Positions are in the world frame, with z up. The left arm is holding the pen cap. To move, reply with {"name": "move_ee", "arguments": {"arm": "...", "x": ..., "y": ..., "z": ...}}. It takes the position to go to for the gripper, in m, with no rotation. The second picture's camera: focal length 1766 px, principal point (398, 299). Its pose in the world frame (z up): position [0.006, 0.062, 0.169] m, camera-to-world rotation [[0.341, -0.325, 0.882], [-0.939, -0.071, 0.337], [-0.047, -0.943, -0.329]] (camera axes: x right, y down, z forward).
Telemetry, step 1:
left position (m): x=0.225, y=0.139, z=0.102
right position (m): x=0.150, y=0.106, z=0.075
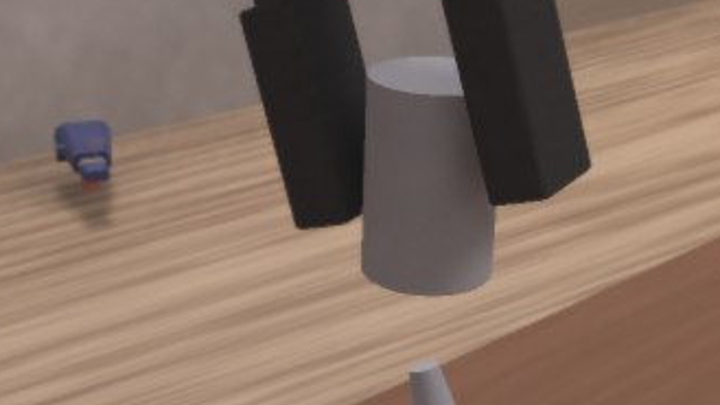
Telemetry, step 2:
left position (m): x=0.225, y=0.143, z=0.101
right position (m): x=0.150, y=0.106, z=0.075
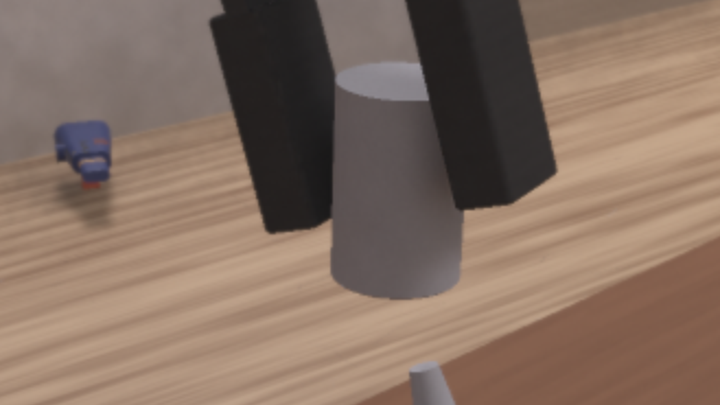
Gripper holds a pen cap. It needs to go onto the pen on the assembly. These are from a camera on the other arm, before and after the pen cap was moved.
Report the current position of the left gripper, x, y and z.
x=0.225, y=0.143, z=0.101
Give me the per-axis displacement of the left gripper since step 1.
x=0.000, y=0.004, z=-0.001
